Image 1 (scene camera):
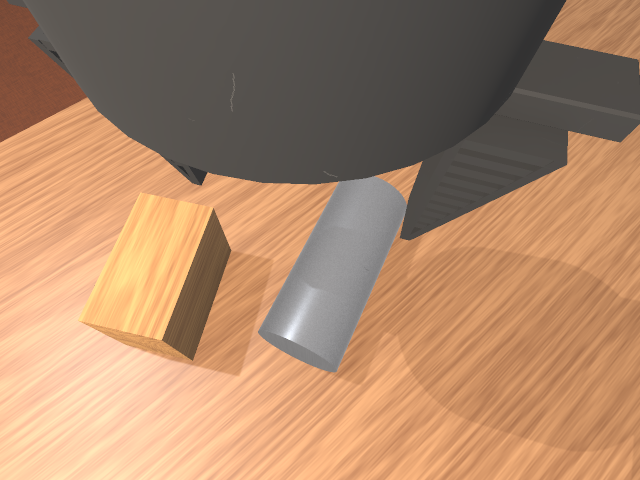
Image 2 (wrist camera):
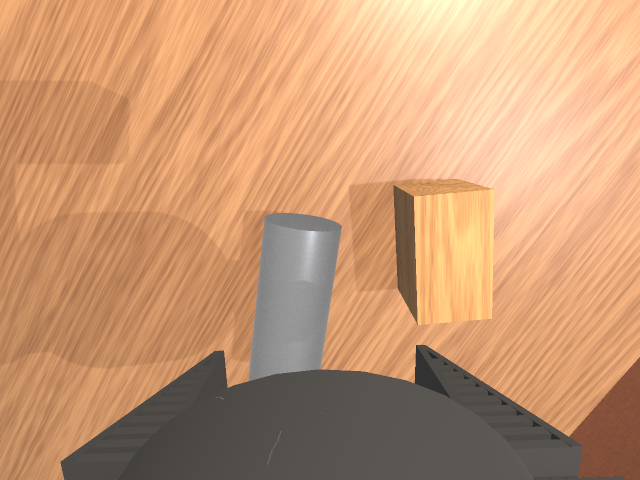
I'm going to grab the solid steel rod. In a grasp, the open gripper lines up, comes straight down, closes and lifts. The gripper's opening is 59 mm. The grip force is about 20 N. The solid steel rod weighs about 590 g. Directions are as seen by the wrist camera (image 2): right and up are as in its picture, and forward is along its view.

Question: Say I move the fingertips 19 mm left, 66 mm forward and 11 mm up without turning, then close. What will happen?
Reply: It's held firmly, and lifts cleanly.

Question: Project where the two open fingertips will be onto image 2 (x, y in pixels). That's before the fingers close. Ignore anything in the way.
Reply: [218, 302] and [341, 298]

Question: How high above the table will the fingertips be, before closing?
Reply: 15 mm

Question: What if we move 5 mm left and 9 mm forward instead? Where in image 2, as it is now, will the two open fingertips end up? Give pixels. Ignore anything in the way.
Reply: [216, 361] and [392, 356]

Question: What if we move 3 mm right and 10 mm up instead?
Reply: [236, 338] and [425, 332]

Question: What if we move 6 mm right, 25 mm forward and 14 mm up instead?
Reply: [258, 312] and [415, 307]

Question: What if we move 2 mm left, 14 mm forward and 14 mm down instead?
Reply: [230, 397] and [400, 392]
